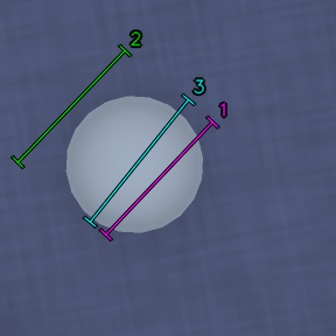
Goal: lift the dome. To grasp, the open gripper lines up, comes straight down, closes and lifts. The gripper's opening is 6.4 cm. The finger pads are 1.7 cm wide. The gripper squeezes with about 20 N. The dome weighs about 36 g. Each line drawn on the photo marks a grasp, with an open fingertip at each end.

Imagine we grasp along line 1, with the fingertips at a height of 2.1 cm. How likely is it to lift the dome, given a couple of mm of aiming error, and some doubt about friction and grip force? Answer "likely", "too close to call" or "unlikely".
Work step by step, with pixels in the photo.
Open fingertips: (105, 234) and (212, 122)
Way in: clear.
The fingers overlap it by 0.9 cm from their tips.
They meet a corner or a slope.
That's too steep for friction to hold.
Answer: unlikely
